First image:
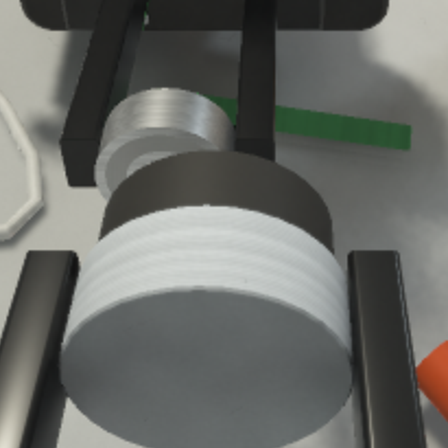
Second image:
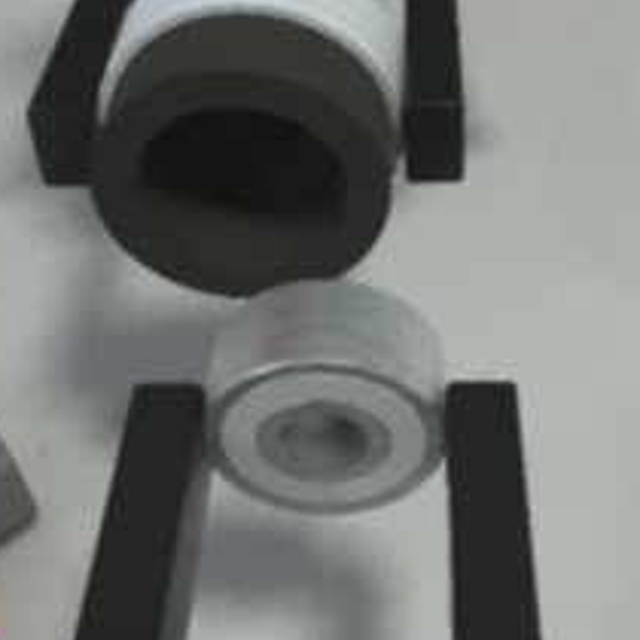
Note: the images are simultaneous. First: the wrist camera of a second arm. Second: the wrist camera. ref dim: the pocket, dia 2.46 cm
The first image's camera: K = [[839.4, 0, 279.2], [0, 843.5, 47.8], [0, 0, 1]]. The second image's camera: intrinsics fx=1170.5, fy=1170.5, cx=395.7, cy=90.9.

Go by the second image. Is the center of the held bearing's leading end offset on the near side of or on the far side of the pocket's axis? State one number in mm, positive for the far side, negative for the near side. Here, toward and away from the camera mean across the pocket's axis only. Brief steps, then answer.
The second image: leading end at (329, 361), pocket at (241, 193)
The first image: leading end at (164, 179), pocket at (218, 234)
Let g be the gap along the axis, d the offset away from the second image's camera, and s the offset to the right in the second image
s ≈ 11.6 mm
In the second image it looks 15.7 mm out along the axis: 0.67 g + 0.74 d - 0.05 s = 15.7
In the first image it looks 8.6 mm out along the axis: 0.76 g - 0.63 d - 0.16 s = 8.6
Solving: g = 18.3 mm, d = 5.5 mm
Answer: 5.5
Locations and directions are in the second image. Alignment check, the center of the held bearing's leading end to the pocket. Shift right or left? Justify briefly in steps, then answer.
Leading end at (329, 361), pocket at (241, 193)
Gap along the axis ≈ 18.4 mm
Pushed straight in, it lands at (337, 239)
Its miss has a component of 101.2 px right
Scale that way ≈ 8.72 px/mm
Offset = 101.2 / 8.72 = 11.6 mm
Answer: left
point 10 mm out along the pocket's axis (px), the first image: (221, 185)
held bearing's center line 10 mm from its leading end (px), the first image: (170, 139)
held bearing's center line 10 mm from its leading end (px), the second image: (323, 441)
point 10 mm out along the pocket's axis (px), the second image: (230, 255)
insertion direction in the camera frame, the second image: [0.01, -0.59, 0.81]
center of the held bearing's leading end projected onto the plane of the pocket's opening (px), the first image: (151, 265)
